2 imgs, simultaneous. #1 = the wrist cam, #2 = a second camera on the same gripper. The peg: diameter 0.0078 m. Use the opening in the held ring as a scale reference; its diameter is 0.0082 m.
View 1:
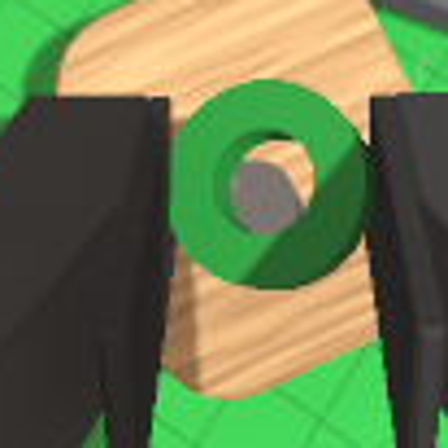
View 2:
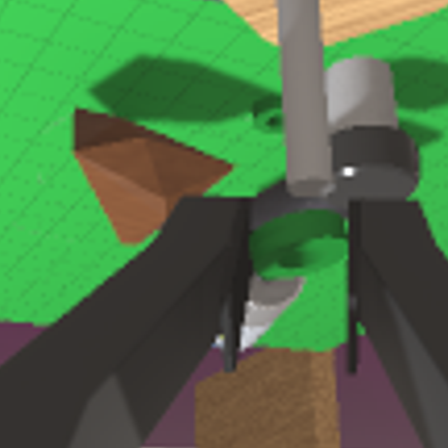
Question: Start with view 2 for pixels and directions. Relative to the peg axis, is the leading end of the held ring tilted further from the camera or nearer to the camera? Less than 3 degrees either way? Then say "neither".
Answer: neither
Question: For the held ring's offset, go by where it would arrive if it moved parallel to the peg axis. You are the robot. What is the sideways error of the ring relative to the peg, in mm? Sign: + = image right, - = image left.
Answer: -3 mm
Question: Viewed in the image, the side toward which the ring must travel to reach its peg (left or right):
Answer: Right
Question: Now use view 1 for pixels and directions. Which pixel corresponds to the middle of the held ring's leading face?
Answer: [278, 189]
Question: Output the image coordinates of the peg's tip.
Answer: [253, 202]
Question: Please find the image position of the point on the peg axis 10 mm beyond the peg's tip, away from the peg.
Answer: [239, 186]
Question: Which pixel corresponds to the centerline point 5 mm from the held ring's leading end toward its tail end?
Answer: [262, 181]
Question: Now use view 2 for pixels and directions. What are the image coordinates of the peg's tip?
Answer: [310, 188]
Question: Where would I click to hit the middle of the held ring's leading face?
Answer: [296, 230]
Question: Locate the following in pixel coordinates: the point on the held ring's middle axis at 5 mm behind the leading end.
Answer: [302, 258]
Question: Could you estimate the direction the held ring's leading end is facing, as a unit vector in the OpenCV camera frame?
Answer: [-0.24, -0.91, 0.35]
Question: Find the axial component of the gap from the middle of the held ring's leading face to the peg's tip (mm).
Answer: 7
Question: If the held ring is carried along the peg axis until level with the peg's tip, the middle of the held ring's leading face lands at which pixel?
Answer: [293, 189]
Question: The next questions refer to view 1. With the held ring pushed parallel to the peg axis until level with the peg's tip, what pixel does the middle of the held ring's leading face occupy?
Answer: [285, 200]
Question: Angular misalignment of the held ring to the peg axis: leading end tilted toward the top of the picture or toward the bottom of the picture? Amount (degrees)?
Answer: 0 degrees
